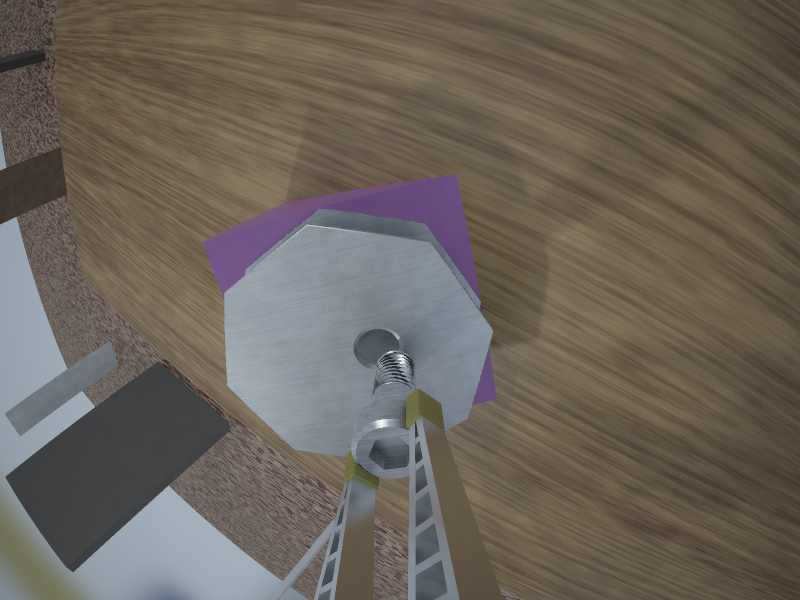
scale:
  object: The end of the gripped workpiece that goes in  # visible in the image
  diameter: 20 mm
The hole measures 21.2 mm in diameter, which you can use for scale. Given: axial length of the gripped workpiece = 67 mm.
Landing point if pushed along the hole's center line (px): [395, 364]
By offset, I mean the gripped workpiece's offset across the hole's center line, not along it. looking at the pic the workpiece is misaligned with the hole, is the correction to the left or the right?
to the left
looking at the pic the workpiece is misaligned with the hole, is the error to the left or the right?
to the right
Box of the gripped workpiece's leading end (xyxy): [378, 350, 413, 381]
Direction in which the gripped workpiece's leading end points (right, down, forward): [0.02, -0.37, 0.93]
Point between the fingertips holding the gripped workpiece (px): [392, 430]
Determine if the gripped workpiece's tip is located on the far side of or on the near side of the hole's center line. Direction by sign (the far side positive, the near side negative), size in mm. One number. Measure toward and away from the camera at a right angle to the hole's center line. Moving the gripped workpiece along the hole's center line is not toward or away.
9
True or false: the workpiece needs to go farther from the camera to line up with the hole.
False
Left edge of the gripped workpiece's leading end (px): [377, 365]
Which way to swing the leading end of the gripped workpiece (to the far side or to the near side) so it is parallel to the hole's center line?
Near side
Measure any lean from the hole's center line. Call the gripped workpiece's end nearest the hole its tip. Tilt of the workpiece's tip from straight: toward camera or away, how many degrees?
Away, 2°
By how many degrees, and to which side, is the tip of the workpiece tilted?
2° to the right
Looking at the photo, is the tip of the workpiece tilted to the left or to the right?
To the right.
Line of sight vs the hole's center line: 30°
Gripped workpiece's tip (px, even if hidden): [395, 366]
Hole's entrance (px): [378, 348]
